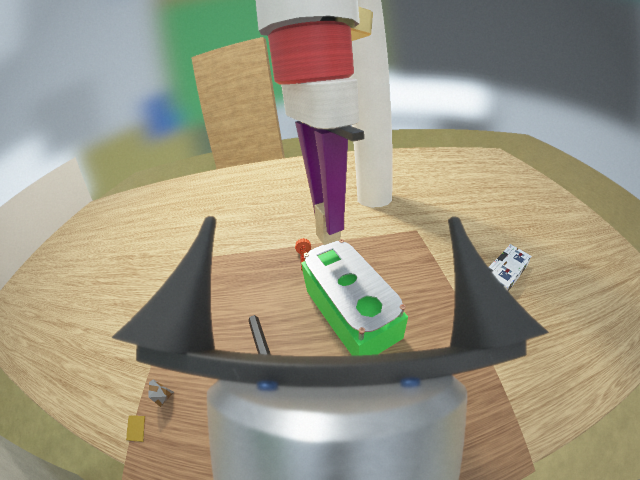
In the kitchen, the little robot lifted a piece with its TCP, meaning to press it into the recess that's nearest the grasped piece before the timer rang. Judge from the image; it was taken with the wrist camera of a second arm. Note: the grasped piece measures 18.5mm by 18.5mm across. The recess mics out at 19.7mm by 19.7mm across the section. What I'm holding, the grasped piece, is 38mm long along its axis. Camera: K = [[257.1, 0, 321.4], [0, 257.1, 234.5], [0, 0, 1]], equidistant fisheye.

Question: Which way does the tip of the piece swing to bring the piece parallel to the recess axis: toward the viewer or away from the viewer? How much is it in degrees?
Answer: Toward, 1°
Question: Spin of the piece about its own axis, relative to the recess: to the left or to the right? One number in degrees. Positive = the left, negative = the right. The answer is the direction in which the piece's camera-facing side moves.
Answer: +2
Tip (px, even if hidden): [328, 237]
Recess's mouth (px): [329, 256]
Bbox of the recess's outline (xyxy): [316, 248, 341, 265]
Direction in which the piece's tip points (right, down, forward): [0.03, 0.77, 0.64]
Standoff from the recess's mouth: 26.4 mm
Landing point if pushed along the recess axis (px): [329, 256]
